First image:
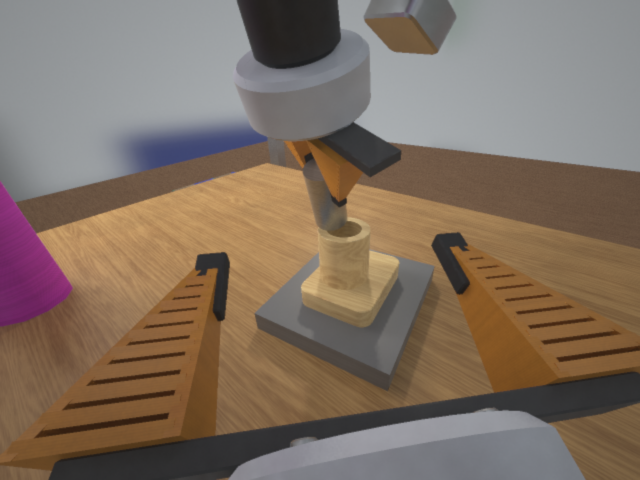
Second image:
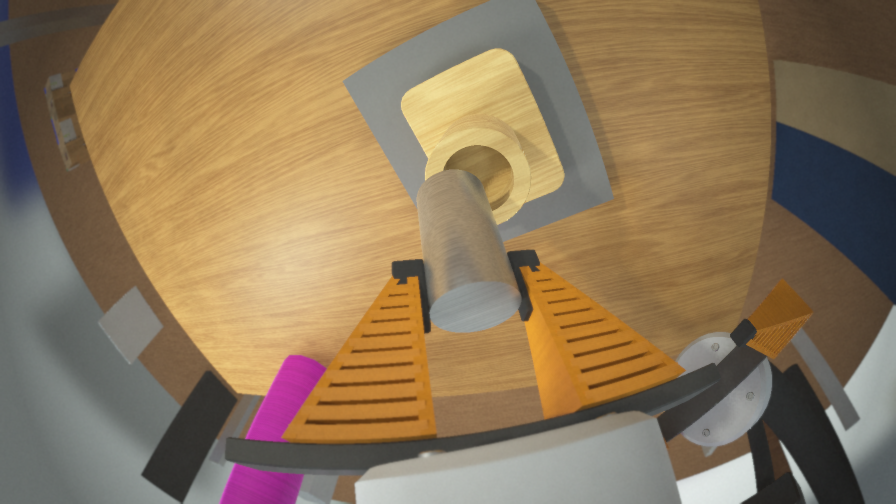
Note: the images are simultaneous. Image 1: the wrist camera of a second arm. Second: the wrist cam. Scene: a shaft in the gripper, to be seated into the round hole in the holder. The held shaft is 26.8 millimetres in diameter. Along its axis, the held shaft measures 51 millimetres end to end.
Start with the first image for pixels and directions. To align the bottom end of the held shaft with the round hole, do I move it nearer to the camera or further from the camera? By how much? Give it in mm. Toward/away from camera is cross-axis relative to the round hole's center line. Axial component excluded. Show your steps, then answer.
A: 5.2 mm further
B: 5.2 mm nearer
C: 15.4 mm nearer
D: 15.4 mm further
The first image: tip at (331, 218), round hole at (343, 228)
The second image: tip at (450, 198), round hole at (477, 180)
Let g be the gap along the axis, d the offset away from the first image's camera, and s the offset to the right in the first image
s ≈ -10.2 mm
In the first image it looks 8.6 mm out along the axis: 0.88 g + 0.48 d + 0.01 s = 8.6
In the second image it looks -9.9 mm across the axis (right is positive): -0.84 d + 0.54 s = -9.9
Solving: g = 7.0 mm, d = 5.2 mm
So: B
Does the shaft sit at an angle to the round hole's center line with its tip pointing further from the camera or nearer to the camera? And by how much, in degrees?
21° further
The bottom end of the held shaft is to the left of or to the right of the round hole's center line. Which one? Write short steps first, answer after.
Tip at (331, 218), round hole at (343, 228)
Gap along the axis ≈ 7.0 mm
Pushed straight in, it lands at (331, 225)
Its miss has a component of 12.3 px to the left
Scale that way ≈ 1.21 px/mm
Offset = 12.3 / 1.21 = 10.2 mm
So: left
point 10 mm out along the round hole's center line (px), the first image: (343, 217)
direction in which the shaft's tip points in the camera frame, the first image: [0.16, 0.61, 0.77]
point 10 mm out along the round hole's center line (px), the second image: (477, 188)
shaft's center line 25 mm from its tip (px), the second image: (461, 244)
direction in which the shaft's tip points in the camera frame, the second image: [-0.14, -0.73, 0.66]
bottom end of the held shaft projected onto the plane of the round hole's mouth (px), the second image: (452, 191)
